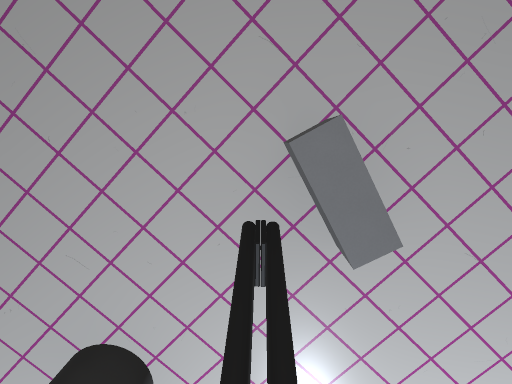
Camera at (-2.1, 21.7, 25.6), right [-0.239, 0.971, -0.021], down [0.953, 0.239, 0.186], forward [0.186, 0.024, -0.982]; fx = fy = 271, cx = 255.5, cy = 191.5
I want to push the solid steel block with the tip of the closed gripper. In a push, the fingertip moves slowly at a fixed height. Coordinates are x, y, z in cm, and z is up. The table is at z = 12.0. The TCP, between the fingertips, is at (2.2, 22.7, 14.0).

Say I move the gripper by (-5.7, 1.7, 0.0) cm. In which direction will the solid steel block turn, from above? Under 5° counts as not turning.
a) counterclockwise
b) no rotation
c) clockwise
c

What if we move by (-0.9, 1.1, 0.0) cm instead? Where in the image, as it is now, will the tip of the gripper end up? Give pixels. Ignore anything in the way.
(288, 227)

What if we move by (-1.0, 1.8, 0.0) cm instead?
(304, 229)

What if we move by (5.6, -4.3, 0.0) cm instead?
(146, 327)
